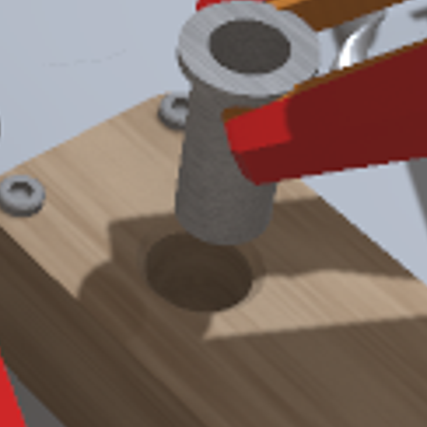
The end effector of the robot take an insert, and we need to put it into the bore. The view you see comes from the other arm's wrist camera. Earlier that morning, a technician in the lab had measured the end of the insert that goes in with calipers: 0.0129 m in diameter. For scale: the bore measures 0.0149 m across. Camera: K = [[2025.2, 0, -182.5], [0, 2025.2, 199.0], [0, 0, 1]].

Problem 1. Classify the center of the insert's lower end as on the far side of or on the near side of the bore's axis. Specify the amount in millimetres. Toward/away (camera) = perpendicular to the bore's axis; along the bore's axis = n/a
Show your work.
Leading end at (222, 209), bore at (200, 264)
Gap along the axis ≈ 10.5 mm
Pushed straight in, it lands at (209, 261)
Its miss has a component of 4.5 px to the far side
Scale that way ≈ 5.27 px/mm
Offset = 4.5 / 5.27 = 0.9 mm
Answer: Far side, 0.9 mm
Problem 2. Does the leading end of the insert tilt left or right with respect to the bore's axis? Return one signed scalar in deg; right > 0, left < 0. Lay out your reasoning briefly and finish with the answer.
Leading end at (222, 209)
20 mm back along its center line: (240, 102)
If it were straight, that would be at (249, 101)
The difference has a component of 9.1 px left
At about 8.03 px/mm, that's 9.1 / 8.03 = 1.1 mm
Its rear end leans asin(1.1 / 20) = 3° that way, so its leading end points right
Answer: 3
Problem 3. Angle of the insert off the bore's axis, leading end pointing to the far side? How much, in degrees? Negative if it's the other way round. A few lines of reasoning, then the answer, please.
If it were straight, the insert would be seen about 45° from end-on
It's seen about 43° from end-on
Its rear end leans 45 - 43 = 2° to the near side, so its leading end points to the far side
Answer: 2
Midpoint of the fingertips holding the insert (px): (218, 89)
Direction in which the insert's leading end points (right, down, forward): [0.03, 0.68, 0.73]
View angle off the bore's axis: 43°
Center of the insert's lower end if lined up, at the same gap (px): (213, 212)
